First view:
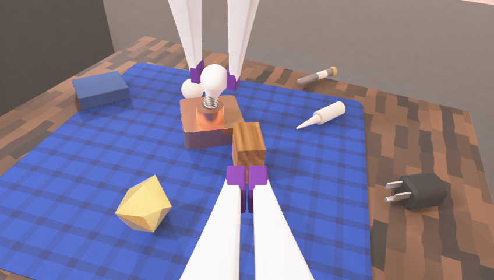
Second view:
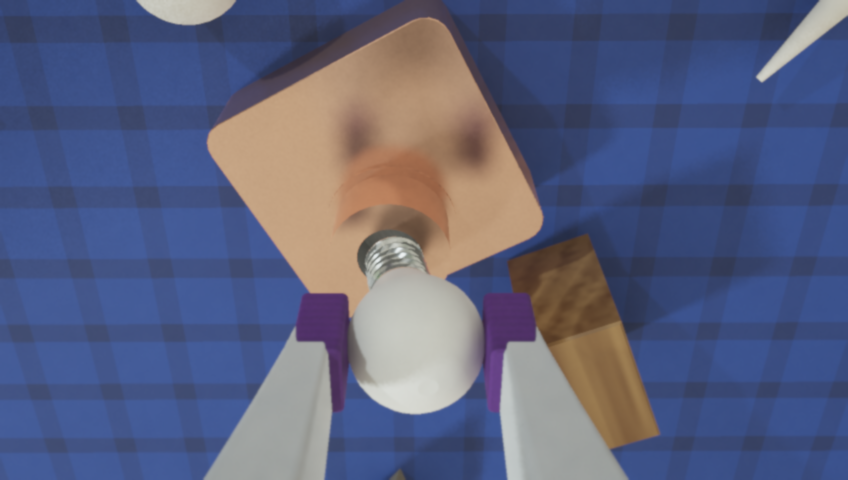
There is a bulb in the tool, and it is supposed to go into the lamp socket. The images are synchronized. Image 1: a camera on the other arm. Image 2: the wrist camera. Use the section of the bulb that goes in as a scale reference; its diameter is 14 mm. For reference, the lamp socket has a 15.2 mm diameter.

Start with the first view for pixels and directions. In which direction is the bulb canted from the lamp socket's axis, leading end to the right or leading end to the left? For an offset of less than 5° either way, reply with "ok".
left

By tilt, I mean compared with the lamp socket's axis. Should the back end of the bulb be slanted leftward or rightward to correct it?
It should be slanted leftward.

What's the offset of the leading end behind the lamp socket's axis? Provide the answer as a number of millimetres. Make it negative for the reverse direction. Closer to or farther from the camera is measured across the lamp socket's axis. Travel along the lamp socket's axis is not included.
0

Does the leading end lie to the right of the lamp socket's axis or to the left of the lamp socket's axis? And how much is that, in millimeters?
1 mm right

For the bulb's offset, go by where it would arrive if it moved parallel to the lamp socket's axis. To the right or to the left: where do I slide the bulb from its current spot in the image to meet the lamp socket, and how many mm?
To the left, 1 mm

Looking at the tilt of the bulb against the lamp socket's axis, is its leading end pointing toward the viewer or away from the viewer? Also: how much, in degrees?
3° away

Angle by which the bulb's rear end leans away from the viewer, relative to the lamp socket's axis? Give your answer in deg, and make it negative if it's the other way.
-3
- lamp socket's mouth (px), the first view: x=209, y=105
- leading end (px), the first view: x=210, y=104
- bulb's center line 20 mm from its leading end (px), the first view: x=213, y=88
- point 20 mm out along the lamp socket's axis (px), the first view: x=209, y=88
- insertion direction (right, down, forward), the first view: [-0.05, 0.77, 0.64]
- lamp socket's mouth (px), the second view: x=389, y=258
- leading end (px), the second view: x=393, y=261
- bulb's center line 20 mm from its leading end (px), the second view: x=407, y=311
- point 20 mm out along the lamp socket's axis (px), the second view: x=386, y=308
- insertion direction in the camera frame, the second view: [0.00, -0.49, 0.87]
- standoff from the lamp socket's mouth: 1 mm
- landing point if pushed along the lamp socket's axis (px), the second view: x=393, y=258
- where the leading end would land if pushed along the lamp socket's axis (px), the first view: x=210, y=105

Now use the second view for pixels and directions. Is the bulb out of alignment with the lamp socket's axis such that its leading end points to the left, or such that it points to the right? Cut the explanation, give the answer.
left
